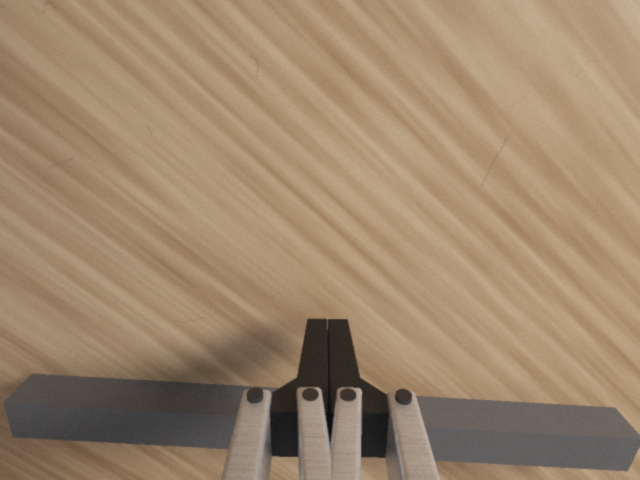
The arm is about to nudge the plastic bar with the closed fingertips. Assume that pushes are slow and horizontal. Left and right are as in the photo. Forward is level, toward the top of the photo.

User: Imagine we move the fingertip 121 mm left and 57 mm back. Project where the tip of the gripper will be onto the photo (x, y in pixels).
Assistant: (45, 448)

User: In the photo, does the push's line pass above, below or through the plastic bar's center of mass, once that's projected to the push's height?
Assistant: Above it

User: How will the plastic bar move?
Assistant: It slides, and turns counterclockwise by about 10° (seen from above).

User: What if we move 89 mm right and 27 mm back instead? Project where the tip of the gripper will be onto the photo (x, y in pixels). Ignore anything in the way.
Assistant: (549, 394)
